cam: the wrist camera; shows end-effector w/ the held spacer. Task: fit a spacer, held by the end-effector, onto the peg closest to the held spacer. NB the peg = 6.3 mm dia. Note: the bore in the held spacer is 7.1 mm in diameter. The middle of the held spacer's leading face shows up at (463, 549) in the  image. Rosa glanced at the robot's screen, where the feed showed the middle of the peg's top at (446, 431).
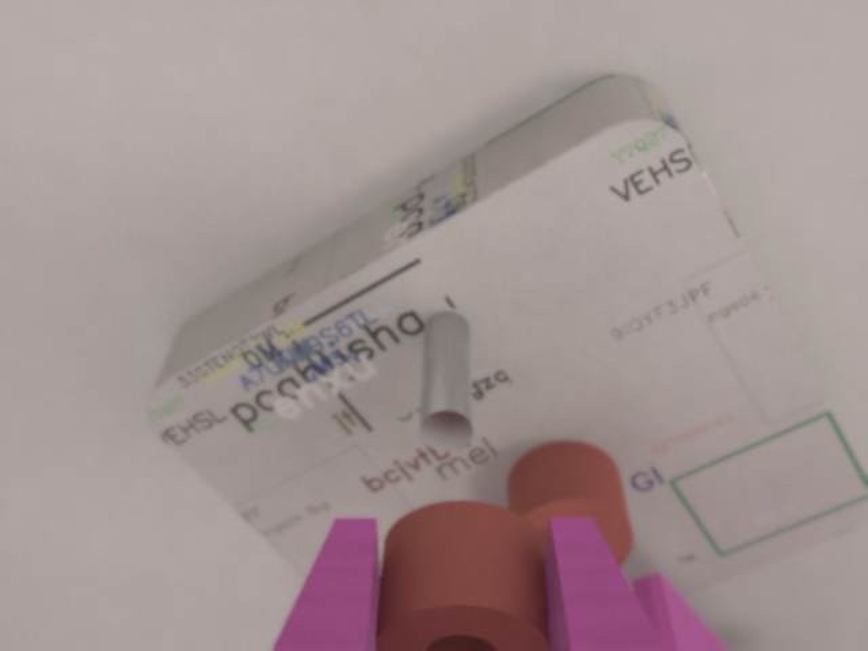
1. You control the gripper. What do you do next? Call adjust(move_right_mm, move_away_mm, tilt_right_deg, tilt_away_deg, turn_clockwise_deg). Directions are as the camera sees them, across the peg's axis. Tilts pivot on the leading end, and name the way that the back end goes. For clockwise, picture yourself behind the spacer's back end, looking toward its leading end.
adjust(-1.9, -4.0, 1, -8, 0)
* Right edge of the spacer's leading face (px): (543, 550)
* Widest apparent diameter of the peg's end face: 54 px
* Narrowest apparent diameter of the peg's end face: 41 px
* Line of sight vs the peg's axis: 40°
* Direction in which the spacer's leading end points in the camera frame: [0.04, -0.66, 0.75]
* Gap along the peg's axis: 15 mm
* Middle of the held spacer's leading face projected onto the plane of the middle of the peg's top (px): (462, 457)
